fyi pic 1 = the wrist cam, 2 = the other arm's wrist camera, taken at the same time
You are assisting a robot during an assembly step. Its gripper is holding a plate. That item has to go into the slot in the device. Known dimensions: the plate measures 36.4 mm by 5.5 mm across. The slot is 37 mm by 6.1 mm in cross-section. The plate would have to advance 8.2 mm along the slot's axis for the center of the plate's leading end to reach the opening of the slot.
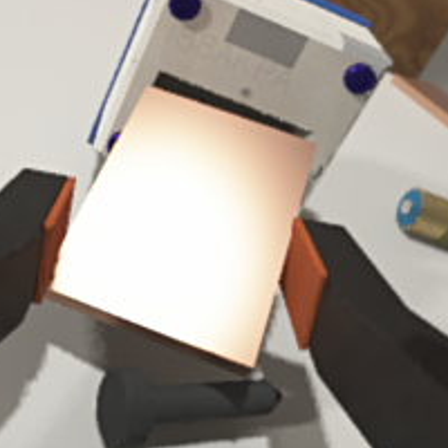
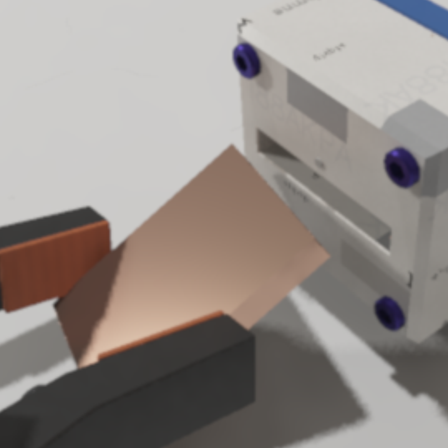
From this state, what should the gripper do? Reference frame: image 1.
Tilt the plate's back end 22.1 deg to the right and 21.4 deg nearer to the camera, pivoting on its leading end. Twist it 12.6 deg clockwise, as seen from its back end. Move the plate 1.0 mm to the right and 2.4 mm further from the camera. Then push it straight in.
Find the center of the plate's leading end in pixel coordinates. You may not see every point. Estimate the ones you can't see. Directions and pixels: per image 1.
(228, 121)
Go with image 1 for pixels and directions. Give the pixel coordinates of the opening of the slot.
(232, 114)
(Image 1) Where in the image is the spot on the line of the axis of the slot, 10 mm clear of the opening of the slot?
(235, 135)
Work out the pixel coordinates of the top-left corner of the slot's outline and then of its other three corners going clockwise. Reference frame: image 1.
(160, 71), (313, 133), (301, 155), (149, 95)
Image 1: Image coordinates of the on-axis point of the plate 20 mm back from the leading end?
(197, 198)
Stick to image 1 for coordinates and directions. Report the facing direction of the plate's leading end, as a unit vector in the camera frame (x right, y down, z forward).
[0.34, -0.73, 0.59]
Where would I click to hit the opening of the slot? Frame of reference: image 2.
(319, 187)
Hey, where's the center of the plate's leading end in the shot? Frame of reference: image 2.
(277, 195)
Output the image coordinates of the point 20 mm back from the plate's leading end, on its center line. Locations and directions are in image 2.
(196, 268)
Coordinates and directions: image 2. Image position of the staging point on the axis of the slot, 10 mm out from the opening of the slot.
(277, 211)
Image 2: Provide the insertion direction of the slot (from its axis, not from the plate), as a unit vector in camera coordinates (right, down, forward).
[0.78, -0.44, 0.45]
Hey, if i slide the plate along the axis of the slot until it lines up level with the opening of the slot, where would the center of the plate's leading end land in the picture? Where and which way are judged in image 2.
(312, 176)
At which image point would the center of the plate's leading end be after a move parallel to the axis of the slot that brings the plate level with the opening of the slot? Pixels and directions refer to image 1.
(226, 105)
